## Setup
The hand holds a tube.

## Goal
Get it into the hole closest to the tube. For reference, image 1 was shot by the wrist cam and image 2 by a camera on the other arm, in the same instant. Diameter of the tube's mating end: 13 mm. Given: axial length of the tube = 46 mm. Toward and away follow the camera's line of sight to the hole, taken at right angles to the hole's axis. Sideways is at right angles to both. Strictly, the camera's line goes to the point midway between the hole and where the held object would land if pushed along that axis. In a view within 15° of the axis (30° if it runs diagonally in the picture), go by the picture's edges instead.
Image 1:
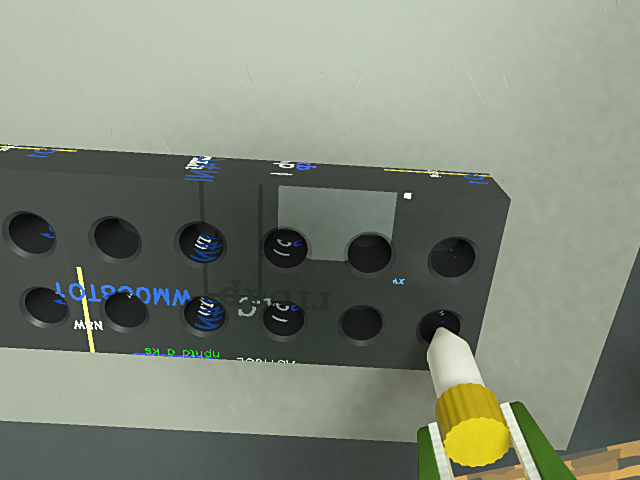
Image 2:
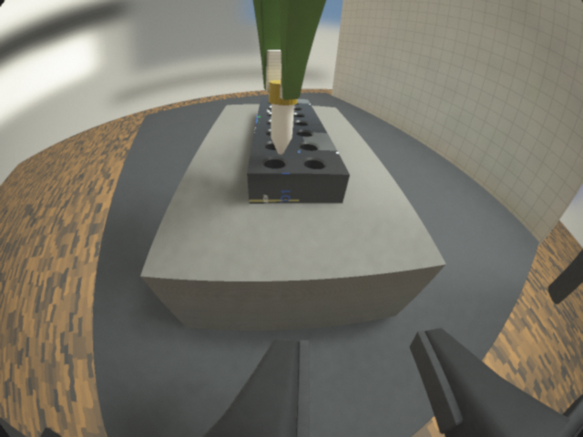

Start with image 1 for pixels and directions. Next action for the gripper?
Shift the tube 4.0 mm away from the camera. Then guide it straight in.
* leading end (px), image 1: (441, 331)
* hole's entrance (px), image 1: (440, 330)
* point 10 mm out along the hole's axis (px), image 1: (446, 348)
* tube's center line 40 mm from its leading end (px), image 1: (471, 424)
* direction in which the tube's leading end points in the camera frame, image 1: [0.01, -0.44, 0.90]
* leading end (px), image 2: (280, 153)
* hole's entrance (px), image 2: (274, 162)
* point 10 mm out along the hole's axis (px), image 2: (275, 148)
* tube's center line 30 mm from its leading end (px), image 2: (282, 108)
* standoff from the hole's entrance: 6.0 mm
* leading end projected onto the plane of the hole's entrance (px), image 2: (280, 161)
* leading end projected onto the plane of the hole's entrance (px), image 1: (437, 320)
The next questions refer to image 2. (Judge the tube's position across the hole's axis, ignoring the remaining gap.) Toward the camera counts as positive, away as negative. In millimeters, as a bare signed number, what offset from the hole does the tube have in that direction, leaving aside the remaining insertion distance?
-1.7
